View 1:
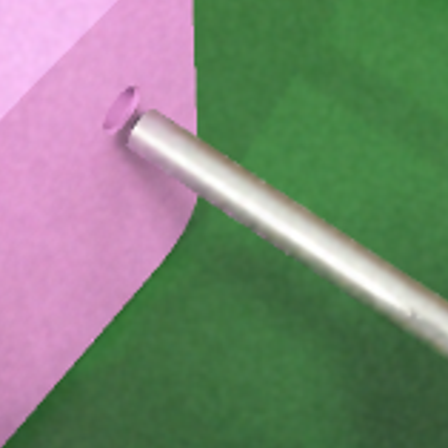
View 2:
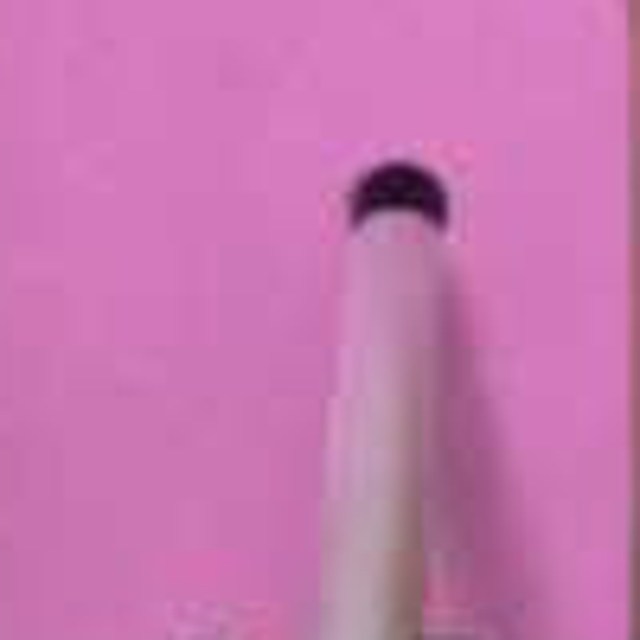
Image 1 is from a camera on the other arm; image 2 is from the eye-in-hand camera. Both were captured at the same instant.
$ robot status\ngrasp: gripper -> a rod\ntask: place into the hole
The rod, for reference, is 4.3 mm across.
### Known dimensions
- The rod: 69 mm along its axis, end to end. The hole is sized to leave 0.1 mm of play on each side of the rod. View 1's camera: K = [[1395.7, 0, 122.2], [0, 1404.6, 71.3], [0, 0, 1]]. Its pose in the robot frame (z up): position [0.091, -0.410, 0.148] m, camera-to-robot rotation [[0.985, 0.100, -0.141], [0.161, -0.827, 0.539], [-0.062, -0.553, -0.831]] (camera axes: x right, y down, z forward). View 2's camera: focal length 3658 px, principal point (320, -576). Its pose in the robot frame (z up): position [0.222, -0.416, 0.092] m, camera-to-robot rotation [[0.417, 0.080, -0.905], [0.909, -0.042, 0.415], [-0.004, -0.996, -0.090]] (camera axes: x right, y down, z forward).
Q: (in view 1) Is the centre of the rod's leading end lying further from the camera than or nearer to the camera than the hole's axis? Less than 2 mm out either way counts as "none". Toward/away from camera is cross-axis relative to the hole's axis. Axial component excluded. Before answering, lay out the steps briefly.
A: View 1: leading end at (137, 125), hole at (121, 110)
View 2: leading end at (398, 250), hole at (399, 215)
Let g be the gap along the axis, d the offset away from view 1's camera, and s the offset downward in view 1
s ≈ 0.3 mm
In view 1 it looks 2.0 mm out along the axis: 0.93 g + 0.38 d = 2.0
In view 2 it looks 1.5 mm out along the axis: 0.31 g + 0.75 d + 0.58 s = 1.5
Solving: g = 1.7 mm, d = 1.1 mm
So: none
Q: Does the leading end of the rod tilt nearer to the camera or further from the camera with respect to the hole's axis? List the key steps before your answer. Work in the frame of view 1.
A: If it were straight, the rod would be seen about 69° from end-on
It's seen about 74° from end-on
Its rear end leans 74 - 69 = 5° further from the camera, so its leading end points nearer to the camera
So: nearer
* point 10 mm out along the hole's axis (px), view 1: (208, 168)
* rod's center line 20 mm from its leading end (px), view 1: (320, 246)
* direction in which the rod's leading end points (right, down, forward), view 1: [-0.80, -0.52, 0.31]
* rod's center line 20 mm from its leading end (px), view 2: (382, 442)
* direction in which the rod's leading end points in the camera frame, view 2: [0.05, -0.17, 0.98]
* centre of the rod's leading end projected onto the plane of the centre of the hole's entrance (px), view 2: (401, 238)
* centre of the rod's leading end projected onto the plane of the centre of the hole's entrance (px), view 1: (123, 115)
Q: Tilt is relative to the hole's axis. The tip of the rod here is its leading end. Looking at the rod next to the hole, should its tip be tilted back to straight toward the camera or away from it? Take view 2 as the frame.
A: Its tip should be tilted back away from the camera.
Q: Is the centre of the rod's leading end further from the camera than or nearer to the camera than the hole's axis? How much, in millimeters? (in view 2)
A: 1.0 mm further
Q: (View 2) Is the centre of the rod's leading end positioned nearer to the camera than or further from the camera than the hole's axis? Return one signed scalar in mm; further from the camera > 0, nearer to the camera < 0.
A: 1.0
